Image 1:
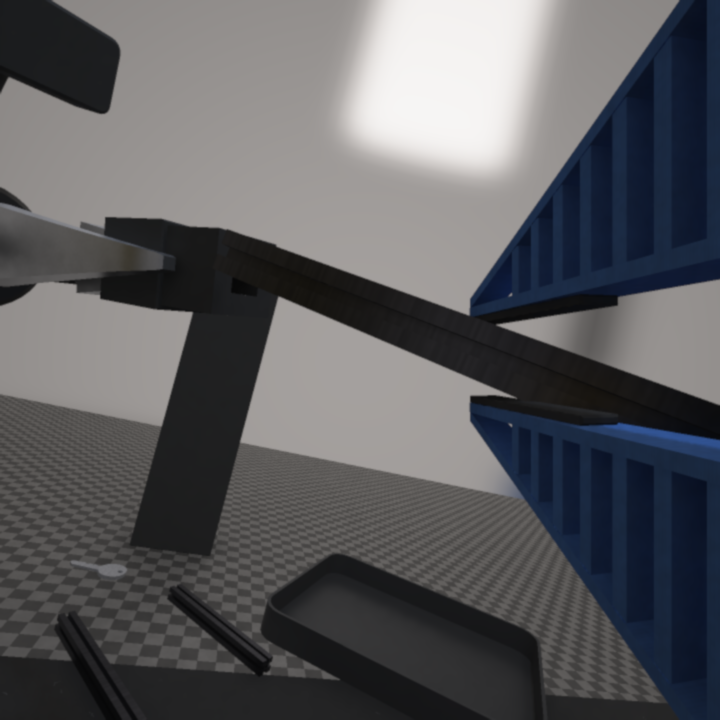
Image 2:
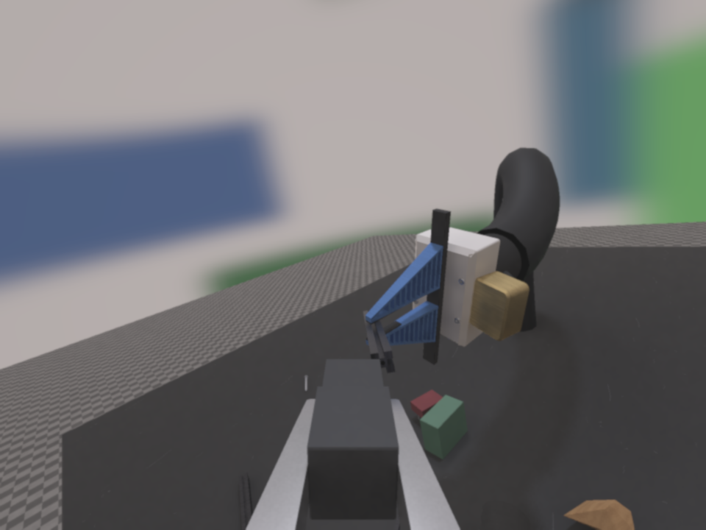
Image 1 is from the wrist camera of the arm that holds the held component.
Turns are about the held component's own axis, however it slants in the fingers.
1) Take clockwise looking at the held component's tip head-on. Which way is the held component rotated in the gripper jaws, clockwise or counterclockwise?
counterclockwise
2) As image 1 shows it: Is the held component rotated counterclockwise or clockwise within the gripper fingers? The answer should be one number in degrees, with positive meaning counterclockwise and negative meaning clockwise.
-6.9
